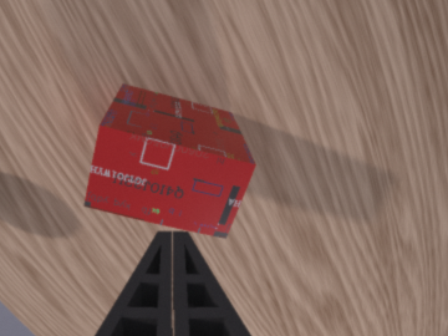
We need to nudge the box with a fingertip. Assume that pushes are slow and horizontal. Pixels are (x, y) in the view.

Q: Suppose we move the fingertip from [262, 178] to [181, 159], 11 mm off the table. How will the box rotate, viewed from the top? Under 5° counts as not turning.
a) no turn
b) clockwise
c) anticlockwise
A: b
